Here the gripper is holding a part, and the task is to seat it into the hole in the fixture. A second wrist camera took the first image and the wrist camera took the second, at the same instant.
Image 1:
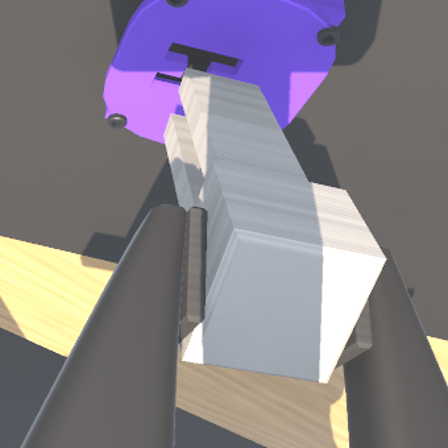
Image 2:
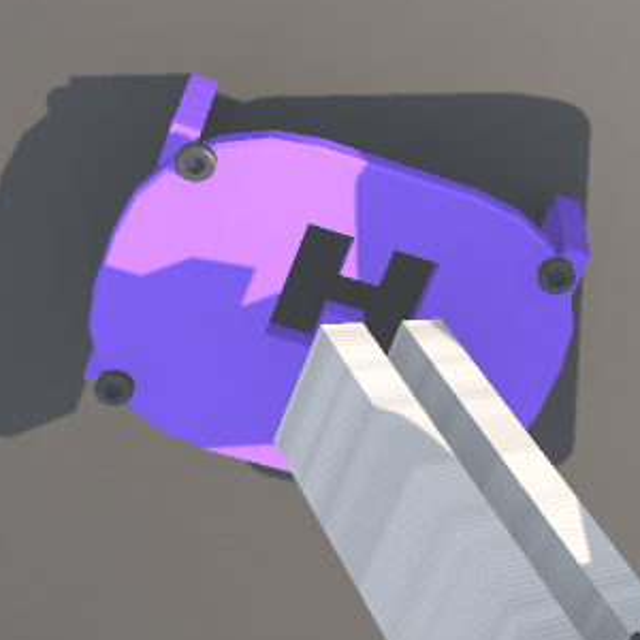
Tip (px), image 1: x=210, y=110
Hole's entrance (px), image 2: x=351, y=299
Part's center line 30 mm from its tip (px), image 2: x=511, y=610
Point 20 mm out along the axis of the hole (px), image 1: x=194, y=160
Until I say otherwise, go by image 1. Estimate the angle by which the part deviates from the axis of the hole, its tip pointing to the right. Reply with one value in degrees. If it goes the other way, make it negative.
-9
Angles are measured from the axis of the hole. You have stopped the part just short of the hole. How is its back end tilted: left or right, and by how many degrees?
Right, 9°
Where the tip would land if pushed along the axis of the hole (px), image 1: x=211, y=70
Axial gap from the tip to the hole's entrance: 9.8 mm
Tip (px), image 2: x=358, y=378
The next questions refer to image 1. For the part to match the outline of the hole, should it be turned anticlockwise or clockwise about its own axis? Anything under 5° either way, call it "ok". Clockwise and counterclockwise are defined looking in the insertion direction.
ok
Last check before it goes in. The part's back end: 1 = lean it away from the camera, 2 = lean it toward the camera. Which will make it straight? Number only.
1
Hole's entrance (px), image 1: x=195, y=74
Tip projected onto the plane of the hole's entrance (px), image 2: x=363, y=322
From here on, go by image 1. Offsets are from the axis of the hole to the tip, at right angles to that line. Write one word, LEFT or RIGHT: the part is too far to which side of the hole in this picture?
RIGHT
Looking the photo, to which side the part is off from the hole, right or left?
Right
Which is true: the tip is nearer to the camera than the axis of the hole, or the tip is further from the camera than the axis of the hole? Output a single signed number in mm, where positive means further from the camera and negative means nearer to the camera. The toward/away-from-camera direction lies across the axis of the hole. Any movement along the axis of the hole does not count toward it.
-1.2
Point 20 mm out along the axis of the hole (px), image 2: x=339, y=420
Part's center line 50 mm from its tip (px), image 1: x=267, y=268
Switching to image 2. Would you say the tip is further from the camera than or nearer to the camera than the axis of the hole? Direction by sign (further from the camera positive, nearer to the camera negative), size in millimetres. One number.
+2.8
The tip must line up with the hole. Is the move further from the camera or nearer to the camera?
Nearer
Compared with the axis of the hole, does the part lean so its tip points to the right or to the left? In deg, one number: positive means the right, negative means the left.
-29
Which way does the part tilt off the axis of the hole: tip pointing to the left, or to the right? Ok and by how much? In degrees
Left, 29°
